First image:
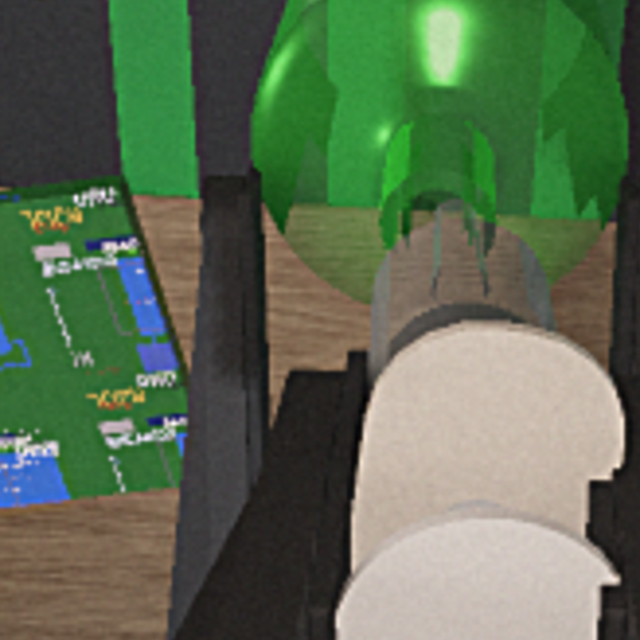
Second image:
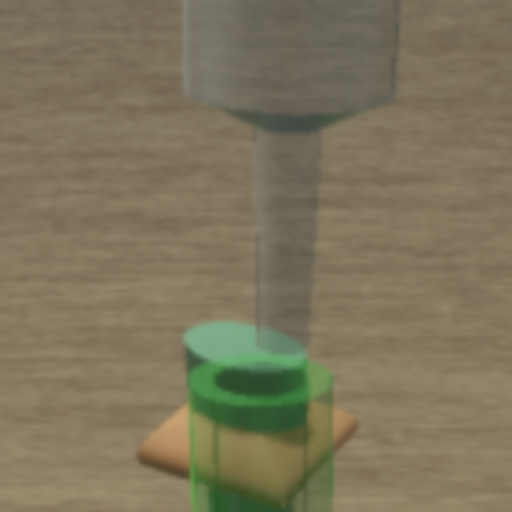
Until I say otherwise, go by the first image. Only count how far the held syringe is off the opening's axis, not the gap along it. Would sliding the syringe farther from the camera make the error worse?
No
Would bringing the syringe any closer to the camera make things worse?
Yes
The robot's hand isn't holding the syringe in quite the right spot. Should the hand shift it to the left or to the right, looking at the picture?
It should shift it to the left.
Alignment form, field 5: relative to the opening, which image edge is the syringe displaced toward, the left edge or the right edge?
Right edge
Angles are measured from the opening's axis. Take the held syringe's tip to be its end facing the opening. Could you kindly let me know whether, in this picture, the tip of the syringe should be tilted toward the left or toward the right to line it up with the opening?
The tip should be tilted toward the right.
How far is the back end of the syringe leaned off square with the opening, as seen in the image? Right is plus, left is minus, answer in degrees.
2°
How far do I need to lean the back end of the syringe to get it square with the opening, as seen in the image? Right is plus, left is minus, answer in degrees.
-2°
